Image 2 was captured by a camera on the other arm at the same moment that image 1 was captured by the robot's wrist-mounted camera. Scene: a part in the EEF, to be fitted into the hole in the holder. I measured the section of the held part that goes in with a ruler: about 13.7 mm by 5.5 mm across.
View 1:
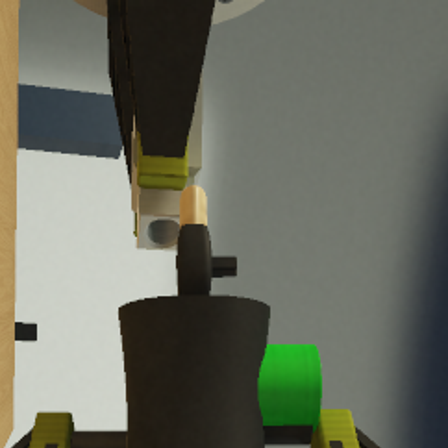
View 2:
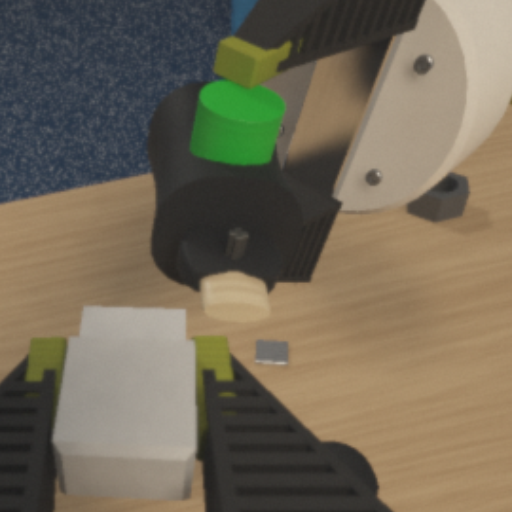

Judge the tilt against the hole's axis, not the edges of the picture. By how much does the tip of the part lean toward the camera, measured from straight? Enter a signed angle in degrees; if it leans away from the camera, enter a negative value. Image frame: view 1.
3°

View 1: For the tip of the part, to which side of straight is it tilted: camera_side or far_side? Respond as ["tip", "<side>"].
["tip", "camera_side"]

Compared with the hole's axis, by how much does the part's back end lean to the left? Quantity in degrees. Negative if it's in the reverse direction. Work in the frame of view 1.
-1

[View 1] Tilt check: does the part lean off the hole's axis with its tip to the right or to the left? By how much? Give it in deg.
1 deg left

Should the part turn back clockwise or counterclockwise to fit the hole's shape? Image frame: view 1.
clockwise

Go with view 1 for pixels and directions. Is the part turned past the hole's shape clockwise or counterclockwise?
counterclockwise

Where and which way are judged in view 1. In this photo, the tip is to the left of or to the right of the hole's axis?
Right

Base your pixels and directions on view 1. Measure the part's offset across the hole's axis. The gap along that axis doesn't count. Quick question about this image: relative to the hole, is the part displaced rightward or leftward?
It's displaced rightward.

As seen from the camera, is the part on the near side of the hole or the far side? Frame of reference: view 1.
near
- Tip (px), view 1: (193, 198)
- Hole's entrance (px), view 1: (163, 234)
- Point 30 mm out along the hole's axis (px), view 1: (160, 360)
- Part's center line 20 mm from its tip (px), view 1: (193, 296)
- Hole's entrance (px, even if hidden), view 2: (134, 328)
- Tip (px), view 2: (236, 312)
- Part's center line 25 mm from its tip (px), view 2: (224, 234)
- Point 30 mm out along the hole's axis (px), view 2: (140, 241)
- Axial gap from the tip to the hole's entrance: 0.5 mm
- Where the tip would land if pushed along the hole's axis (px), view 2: (236, 314)
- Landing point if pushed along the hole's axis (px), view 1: (193, 196)

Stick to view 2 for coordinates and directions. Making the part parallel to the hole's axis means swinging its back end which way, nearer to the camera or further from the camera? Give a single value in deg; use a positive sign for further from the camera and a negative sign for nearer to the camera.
2
